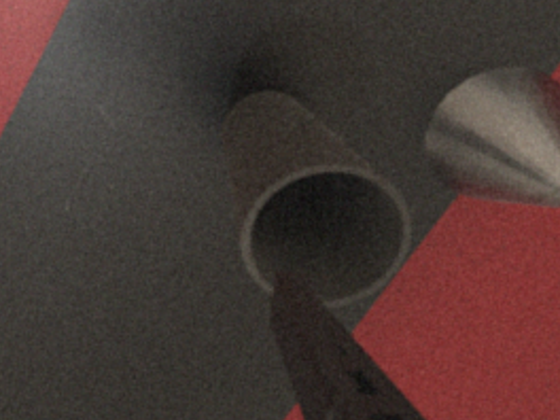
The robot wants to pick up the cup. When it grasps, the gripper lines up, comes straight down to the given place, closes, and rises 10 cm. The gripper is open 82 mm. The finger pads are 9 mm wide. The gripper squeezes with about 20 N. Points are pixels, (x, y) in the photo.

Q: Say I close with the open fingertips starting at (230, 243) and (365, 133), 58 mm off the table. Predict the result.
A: It's held firmly, and lifts cleanly.
